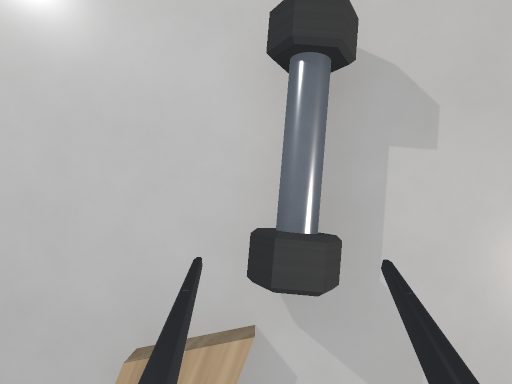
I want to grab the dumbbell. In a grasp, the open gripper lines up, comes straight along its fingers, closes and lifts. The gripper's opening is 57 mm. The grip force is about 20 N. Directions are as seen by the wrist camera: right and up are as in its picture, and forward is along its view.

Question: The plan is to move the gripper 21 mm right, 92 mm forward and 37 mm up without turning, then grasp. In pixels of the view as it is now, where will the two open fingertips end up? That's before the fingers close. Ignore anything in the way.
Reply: [262, 167] and [359, 168]

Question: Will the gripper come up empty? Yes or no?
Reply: No

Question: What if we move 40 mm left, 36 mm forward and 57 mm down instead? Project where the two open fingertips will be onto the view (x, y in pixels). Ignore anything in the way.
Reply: [121, 377] and [255, 380]

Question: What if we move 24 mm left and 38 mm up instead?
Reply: [125, 143] and [304, 145]

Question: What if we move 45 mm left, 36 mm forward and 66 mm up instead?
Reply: [110, 89] and [244, 90]

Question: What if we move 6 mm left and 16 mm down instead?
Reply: [183, 312] and [363, 315]

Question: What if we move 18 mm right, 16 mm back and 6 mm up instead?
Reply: [258, 252] and [469, 255]

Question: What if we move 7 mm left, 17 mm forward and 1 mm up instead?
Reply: [190, 250] and [345, 252]
